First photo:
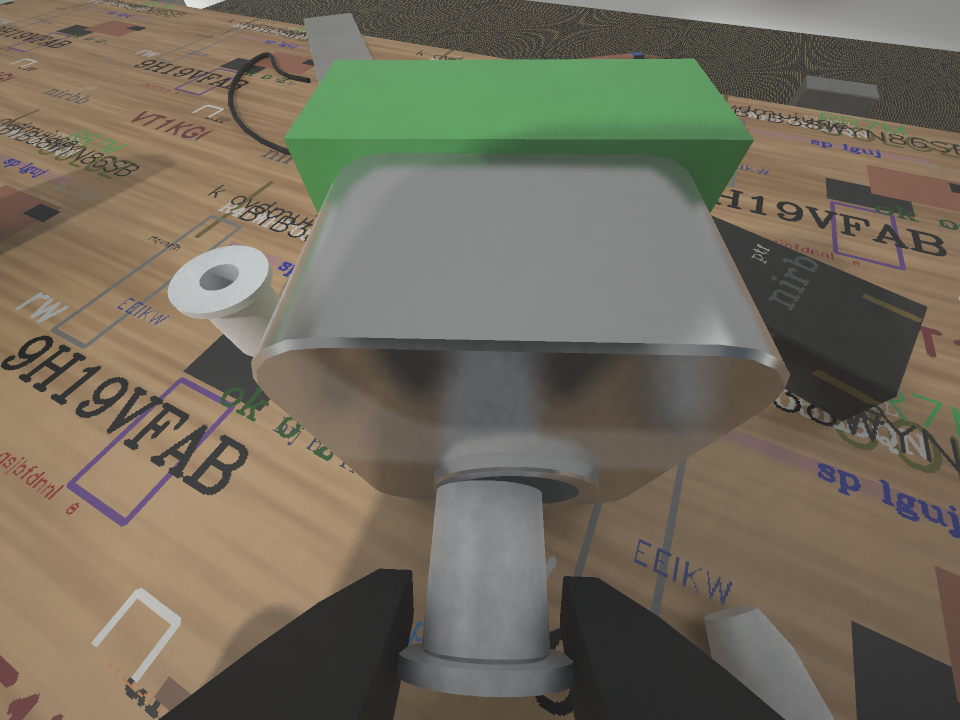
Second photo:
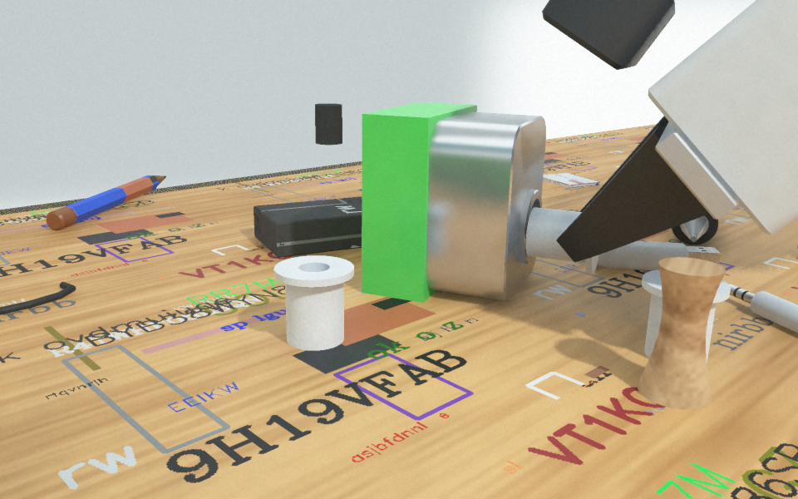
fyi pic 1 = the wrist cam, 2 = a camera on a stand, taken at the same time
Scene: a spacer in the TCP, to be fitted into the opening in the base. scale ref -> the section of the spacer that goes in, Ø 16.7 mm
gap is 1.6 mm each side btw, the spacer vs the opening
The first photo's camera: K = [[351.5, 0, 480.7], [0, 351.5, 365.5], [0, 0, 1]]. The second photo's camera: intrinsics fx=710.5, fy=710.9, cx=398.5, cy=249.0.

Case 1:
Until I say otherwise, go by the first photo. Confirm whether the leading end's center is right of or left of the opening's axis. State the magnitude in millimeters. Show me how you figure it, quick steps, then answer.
Leading end at [489, 493], opening at [514, 492]
Gap along the axis ≈ 0.2 mm
Pushed straight in, it lands at [489, 492]
Its miss has a component of 25.6 px left
Scale that way ≈ 6.27 px/mm
Offset = 25.6 / 6.27 = 4.1 mm
So: left, 4.1 mm

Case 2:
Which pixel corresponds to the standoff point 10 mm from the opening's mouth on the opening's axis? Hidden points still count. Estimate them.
[515, 564]

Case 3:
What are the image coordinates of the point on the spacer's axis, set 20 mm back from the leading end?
[485, 653]

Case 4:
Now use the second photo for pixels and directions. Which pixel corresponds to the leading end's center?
[531, 231]

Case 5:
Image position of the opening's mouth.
[533, 227]

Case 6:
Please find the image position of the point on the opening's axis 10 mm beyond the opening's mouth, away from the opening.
[563, 230]

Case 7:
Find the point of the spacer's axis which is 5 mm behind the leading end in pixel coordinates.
[546, 233]

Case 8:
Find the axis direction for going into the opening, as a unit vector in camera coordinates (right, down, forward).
[-0.92, -0.13, 0.37]

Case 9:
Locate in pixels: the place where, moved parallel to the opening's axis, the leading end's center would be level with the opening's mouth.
[531, 231]
